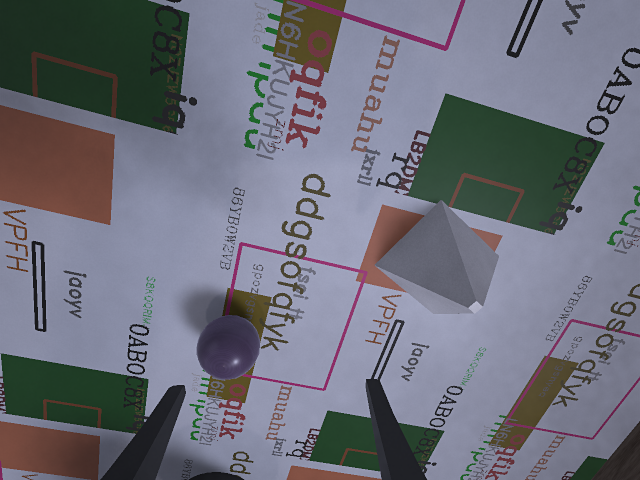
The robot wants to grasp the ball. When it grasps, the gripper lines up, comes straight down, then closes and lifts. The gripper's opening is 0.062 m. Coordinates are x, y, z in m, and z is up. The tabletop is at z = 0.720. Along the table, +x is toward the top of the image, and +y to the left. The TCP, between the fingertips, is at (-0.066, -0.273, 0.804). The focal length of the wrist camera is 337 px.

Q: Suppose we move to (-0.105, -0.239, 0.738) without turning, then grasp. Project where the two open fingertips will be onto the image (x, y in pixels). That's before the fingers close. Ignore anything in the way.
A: (173, 352) and (283, 349)

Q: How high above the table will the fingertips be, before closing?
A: 0.018 m

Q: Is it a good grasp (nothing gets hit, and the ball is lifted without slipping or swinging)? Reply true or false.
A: true
